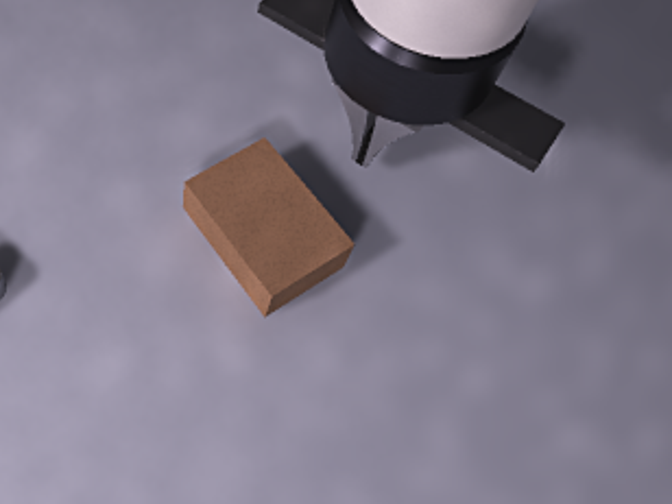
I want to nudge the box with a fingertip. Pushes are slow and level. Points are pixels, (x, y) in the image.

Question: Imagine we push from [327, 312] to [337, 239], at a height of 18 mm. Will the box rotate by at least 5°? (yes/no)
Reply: yes
